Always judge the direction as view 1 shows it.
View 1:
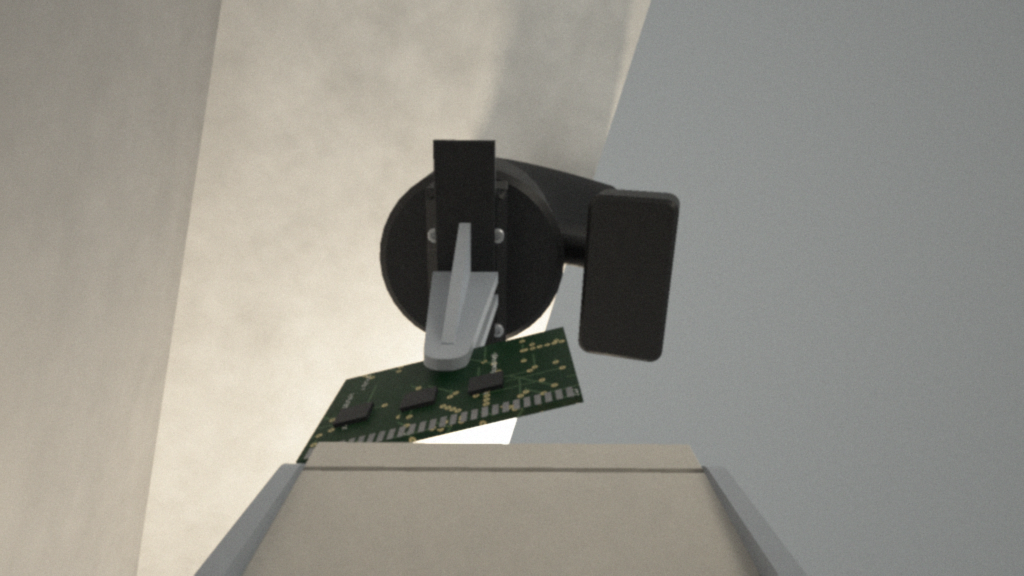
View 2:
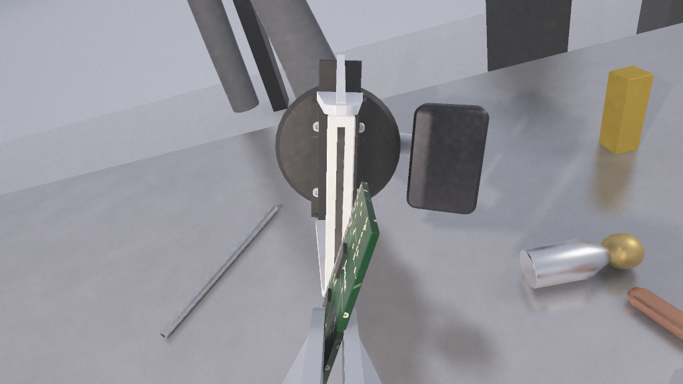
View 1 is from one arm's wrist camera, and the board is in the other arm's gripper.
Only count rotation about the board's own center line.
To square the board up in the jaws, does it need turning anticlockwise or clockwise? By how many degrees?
clockwise, 15°
